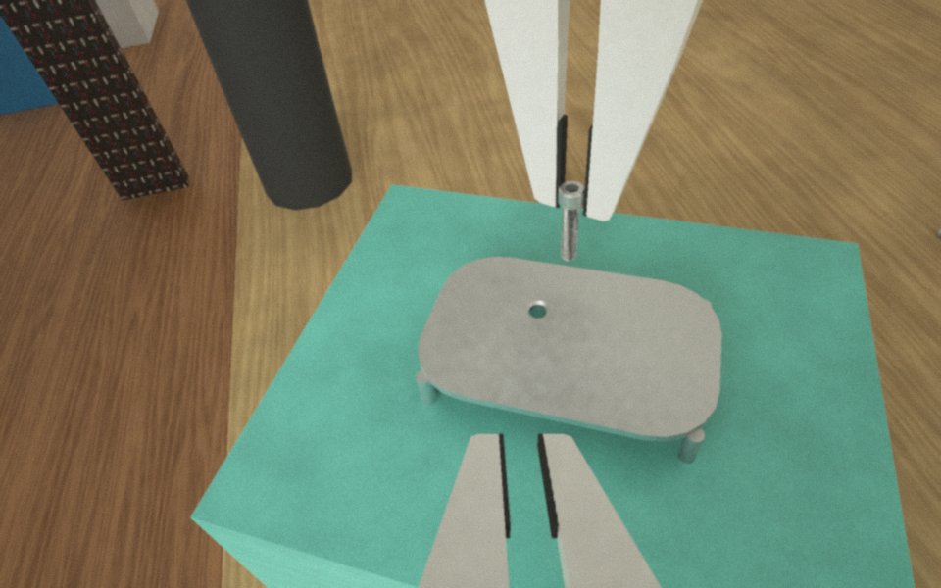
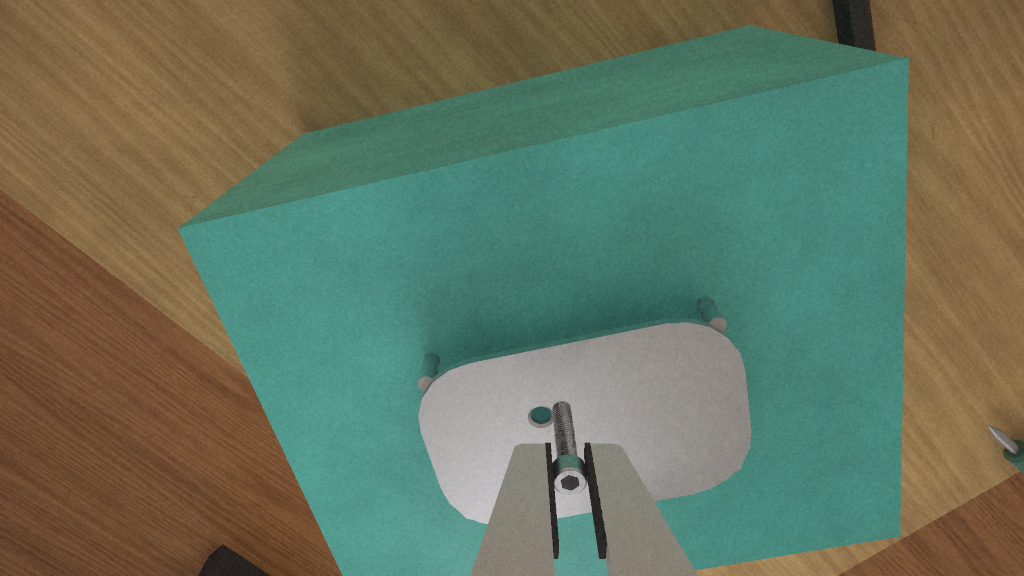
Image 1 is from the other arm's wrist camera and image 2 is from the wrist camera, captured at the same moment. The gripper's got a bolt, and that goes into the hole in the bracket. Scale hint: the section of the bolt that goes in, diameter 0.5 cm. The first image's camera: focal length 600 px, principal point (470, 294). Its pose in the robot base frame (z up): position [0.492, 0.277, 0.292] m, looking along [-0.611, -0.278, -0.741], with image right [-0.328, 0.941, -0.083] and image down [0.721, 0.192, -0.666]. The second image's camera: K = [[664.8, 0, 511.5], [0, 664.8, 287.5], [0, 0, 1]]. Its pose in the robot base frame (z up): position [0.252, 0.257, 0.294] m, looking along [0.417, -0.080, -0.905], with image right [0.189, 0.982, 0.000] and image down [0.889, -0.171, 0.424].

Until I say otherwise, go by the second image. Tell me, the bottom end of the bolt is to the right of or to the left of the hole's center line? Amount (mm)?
right, 5.7 mm
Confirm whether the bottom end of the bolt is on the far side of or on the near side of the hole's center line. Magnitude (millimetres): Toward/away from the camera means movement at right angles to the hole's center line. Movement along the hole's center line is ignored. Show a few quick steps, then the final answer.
The second image: leading end at (561, 408), hole at (541, 417)
The first image: leading end at (568, 255), hole at (538, 309)
Let g be the gap along the axis, d the offset away from the second image's camera, and s the offset to the right in the second image
s ≈ 5.7 mm
In the second image it looks -1.9 mm out along the axis: 0.59 g + 0.81 d - 0.02 s = -1.9
In the first image it looks 17.5 mm out along the axis: 0.65 g - 0.72 d - 0.26 s = 17.5
Solving: g = 14.8 mm, d = -13.0 mm
Final answer: near side, 13.0 mm
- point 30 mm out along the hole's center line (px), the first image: (538, 244)
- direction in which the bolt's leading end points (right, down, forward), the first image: [0.08, 0.67, 0.74]
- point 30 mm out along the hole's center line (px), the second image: (546, 490)
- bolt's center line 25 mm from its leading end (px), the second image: (569, 474)
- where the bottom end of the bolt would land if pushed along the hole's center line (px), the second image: (557, 376)
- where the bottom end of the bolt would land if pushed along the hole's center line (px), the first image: (566, 286)
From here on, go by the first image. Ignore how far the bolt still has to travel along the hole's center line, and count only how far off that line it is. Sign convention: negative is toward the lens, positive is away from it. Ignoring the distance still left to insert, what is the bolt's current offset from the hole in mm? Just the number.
10.7
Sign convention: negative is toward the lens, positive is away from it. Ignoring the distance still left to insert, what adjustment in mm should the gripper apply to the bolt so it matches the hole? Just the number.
-10.7
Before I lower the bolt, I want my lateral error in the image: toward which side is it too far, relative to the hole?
The right.
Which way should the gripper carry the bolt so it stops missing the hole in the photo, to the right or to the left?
It should carry it to the left.
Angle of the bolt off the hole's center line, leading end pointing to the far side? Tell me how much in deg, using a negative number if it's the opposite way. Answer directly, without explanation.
0
